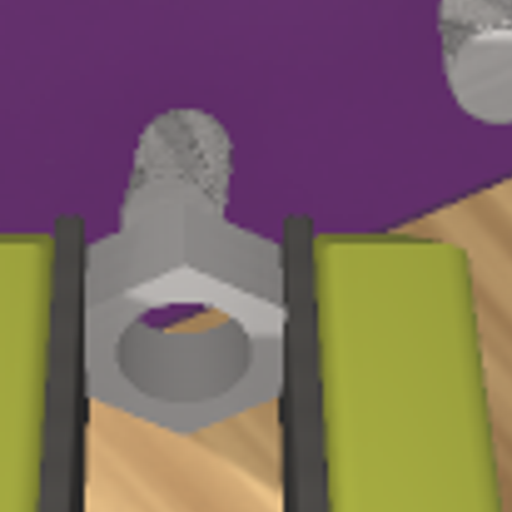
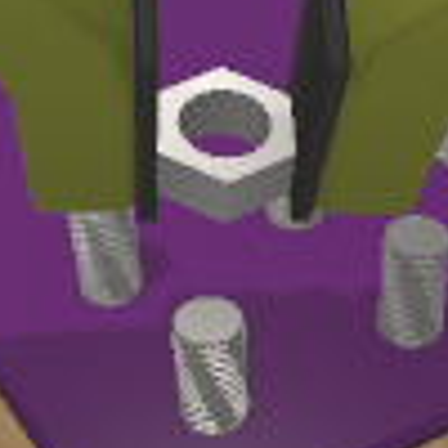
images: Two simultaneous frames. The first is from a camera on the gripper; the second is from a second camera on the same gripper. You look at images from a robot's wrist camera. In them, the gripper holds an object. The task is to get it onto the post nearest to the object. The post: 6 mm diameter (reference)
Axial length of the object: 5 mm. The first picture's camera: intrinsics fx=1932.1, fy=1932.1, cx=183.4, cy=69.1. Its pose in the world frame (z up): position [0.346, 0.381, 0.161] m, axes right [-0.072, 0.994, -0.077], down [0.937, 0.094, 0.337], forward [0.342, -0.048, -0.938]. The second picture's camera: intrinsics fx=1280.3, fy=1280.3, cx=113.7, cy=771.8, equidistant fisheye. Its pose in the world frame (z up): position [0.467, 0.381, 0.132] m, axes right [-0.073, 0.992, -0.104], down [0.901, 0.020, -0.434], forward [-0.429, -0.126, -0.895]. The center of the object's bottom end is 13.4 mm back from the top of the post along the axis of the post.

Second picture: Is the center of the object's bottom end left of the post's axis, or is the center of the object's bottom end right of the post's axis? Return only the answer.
right

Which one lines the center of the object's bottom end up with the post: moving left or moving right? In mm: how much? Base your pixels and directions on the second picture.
left, 1.7 mm

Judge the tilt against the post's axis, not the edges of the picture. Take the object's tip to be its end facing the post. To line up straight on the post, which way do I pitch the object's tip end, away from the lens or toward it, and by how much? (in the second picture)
Toward the lens, 14°

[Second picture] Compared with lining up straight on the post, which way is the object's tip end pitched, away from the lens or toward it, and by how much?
Away from the lens, 14°

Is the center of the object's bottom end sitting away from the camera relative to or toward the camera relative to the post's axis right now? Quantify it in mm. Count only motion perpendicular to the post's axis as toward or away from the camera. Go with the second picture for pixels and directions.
away, 2.7 mm

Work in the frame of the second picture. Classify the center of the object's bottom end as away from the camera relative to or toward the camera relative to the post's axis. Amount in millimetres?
away, 2.7 mm

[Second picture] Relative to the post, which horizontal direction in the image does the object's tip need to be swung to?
Right

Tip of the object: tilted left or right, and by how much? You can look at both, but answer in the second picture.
Left by 5°
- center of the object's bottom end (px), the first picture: (183, 285)
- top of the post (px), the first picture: (171, 224)
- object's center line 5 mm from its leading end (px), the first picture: (184, 352)
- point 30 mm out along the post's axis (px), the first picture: (112, 510)
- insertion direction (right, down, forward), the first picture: [0.08, -0.34, 0.94]
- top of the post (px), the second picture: (207, 319)
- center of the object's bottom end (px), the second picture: (220, 166)
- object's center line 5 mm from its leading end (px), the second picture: (224, 123)
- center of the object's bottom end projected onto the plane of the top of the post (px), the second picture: (228, 295)
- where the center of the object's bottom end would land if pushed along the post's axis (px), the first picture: (201, 181)

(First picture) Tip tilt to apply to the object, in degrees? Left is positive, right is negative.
-7°

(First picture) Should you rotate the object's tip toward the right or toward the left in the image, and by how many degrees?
Toward the right, 7°

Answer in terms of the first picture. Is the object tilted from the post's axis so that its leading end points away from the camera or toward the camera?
toward

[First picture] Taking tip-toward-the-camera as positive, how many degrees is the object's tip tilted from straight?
13 degrees
